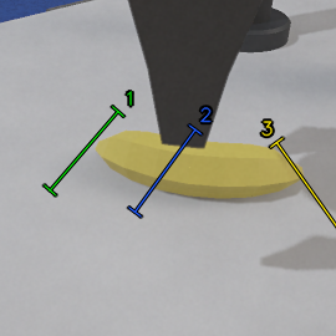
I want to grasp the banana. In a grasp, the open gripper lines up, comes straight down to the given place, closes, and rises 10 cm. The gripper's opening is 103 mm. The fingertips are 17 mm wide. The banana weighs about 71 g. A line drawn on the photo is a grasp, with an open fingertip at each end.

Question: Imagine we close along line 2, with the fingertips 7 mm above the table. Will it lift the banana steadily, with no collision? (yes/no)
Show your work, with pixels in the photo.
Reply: Open fingertips: (135, 212) and (195, 129)
Way in: clear.
The fingers overlap it by 22 mm from their tips.
Width at the pads: 34 mm
Once gripped, the pads press on it head-on.
Weight: about 71 g
Center of mass: (193, 164), 18 mm horizontally from the middle of where it's gripped
The pads can hold that.
Answer: yes
